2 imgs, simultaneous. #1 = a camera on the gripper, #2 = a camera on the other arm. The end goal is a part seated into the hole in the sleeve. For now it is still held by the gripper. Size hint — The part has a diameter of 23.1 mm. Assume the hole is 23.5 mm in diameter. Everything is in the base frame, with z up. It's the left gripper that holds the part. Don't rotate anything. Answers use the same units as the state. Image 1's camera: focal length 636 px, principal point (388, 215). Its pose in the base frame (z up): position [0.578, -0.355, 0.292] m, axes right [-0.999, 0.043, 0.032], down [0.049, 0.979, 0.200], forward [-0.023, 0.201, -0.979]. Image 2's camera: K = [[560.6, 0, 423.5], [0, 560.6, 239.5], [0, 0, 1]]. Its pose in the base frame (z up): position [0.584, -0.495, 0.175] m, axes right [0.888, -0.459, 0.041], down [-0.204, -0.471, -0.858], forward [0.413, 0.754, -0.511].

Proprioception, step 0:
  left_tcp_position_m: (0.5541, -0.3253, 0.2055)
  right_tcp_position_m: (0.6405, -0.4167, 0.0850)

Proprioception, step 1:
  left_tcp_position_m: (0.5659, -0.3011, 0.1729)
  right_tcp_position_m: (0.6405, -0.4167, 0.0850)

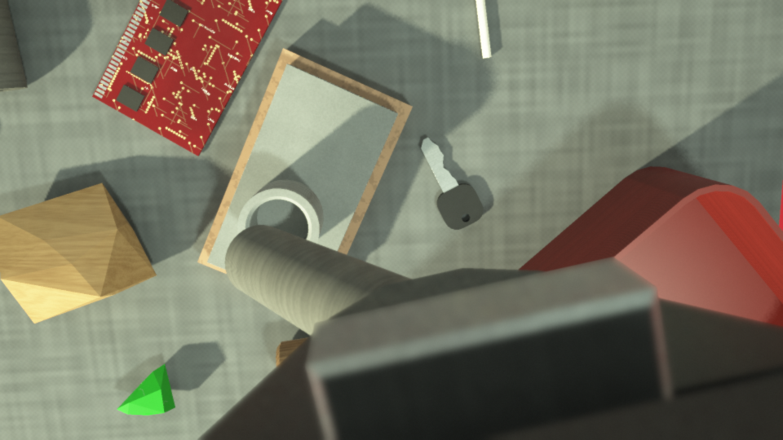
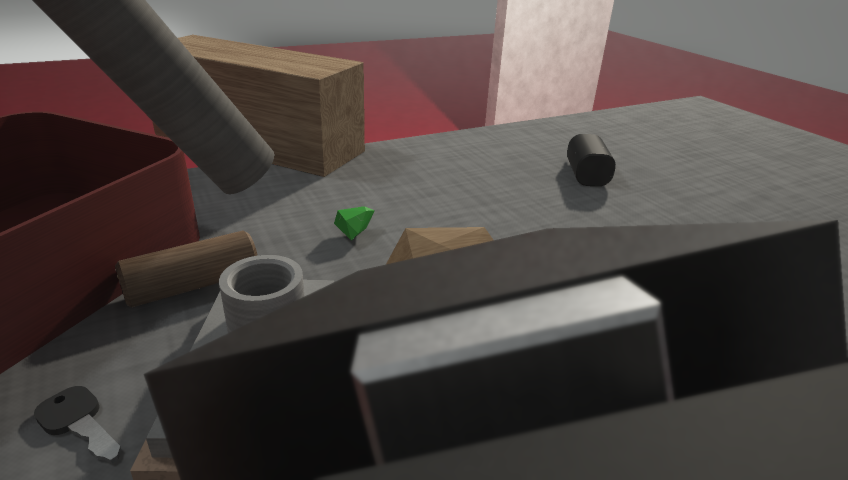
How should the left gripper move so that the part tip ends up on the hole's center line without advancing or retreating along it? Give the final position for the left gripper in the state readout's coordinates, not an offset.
(0.5659, -0.3010, 0.1729)
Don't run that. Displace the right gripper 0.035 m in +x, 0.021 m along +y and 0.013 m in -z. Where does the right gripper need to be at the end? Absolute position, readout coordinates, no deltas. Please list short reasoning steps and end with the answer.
Now at (0.6405, -0.4167, 0.0850)
Move by (0.0350, 0.0210, -0.0130)
x: 0.6405 + 0.0350 = 0.6755
y: -0.4167 + 0.0210 = -0.3957
z: 0.0850 - 0.0130 = 0.0720
=> (0.6755, -0.3957, 0.0720)
